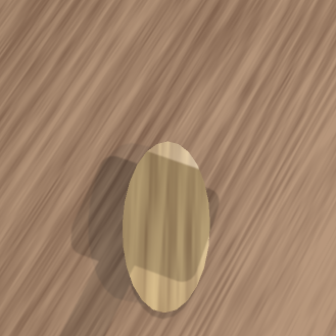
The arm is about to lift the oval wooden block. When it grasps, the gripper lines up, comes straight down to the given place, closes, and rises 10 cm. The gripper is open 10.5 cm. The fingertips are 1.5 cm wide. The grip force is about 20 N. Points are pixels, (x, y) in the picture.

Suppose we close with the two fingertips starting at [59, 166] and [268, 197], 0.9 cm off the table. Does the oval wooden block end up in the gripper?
Yes
